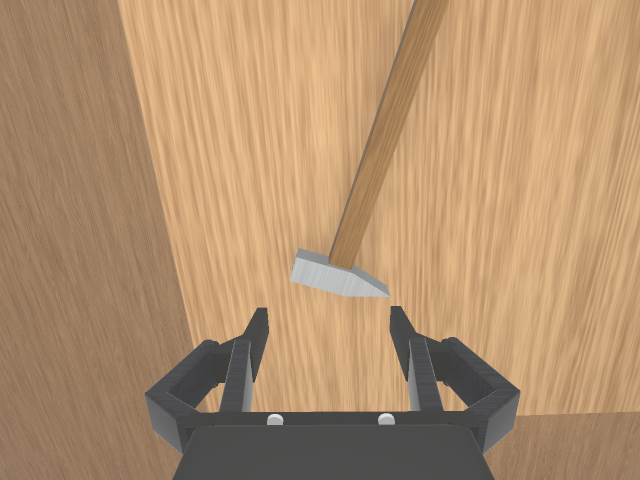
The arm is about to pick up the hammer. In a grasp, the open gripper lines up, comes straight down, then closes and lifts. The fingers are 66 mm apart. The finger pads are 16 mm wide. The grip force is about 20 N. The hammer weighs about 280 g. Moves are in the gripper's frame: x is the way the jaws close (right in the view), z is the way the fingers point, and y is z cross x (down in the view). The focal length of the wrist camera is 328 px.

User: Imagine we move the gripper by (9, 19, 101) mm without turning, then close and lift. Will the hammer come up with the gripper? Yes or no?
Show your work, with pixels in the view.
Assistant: Open fingertips: (299, 274) and (377, 273)
Their height above the table: 8 mm
Way in: a finger hits the hammer at (297, 272).
Answer: No

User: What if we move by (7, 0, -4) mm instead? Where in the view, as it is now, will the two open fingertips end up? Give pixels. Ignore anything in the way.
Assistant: (280, 324) and (405, 322)

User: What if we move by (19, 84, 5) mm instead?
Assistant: (308, 429) and (412, 428)

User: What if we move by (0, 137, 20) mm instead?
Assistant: (286, 468) and (376, 468)

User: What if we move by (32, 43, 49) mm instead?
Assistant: (327, 334) and (419, 333)

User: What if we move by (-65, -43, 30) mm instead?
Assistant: (162, 231) and (273, 229)

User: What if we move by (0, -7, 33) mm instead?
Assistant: (276, 282) and (380, 280)

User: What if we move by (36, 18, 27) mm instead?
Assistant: (333, 320) and (437, 319)

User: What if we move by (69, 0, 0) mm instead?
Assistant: (396, 318) and (520, 317)
